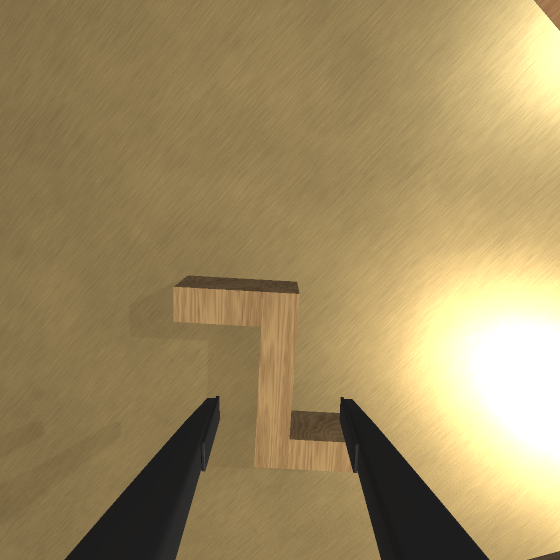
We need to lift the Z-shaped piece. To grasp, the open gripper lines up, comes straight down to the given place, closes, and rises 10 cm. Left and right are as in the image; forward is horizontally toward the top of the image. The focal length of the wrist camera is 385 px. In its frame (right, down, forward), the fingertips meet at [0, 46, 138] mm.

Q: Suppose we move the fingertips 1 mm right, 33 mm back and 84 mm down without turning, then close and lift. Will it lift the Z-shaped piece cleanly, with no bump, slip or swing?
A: Yes.

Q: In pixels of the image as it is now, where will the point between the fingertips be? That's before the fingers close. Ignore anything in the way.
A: [282, 384]

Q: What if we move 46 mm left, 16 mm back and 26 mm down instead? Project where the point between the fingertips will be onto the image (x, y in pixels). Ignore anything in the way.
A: [173, 408]

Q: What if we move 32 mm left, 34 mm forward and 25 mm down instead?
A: [199, 298]
